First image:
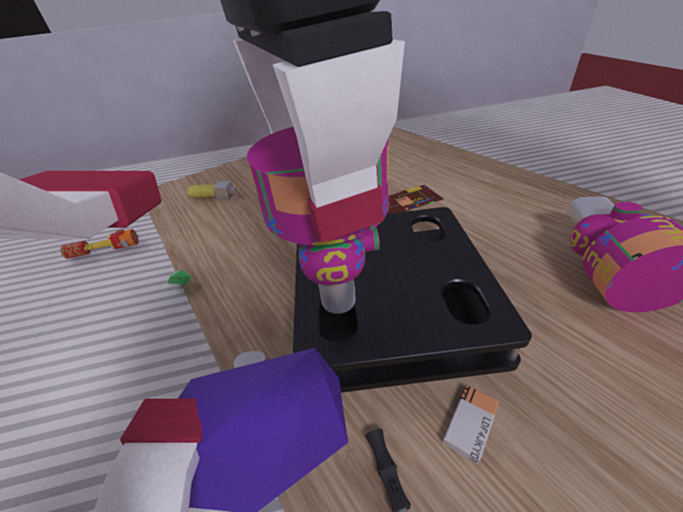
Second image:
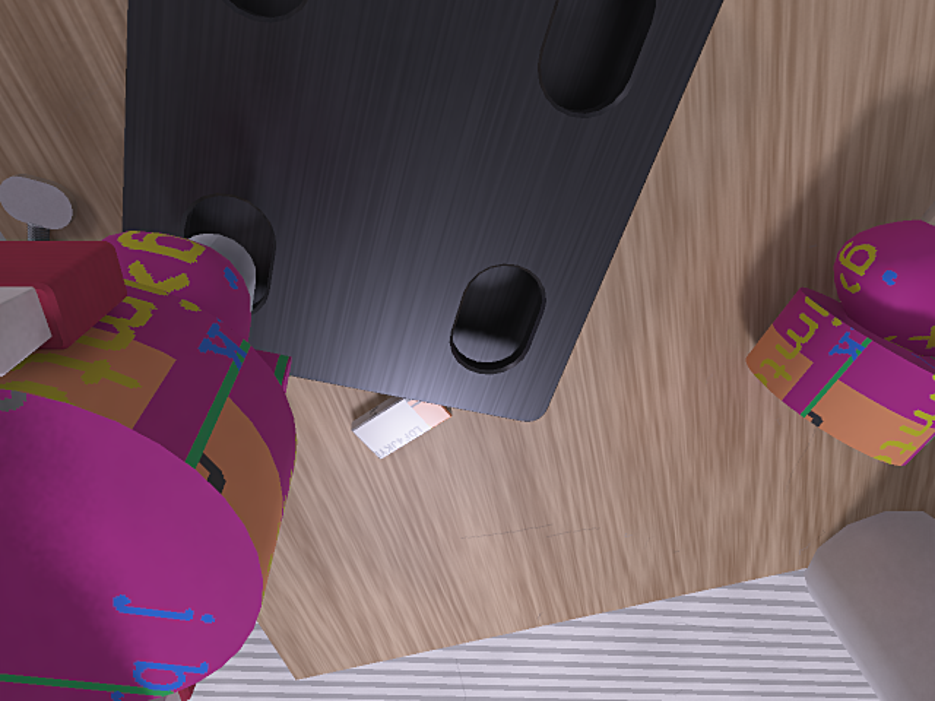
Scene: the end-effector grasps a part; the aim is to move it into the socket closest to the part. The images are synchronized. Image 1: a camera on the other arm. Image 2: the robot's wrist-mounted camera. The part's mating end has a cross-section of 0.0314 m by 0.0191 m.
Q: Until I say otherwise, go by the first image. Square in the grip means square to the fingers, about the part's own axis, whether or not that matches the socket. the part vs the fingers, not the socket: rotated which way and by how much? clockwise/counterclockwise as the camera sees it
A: clockwise, 16°
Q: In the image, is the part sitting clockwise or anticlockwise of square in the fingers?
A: clockwise
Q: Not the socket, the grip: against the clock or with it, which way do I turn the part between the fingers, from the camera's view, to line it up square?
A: against
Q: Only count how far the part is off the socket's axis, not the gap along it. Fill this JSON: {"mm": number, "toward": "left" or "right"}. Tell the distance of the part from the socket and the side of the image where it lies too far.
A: {"mm": 2.2, "toward": "right"}
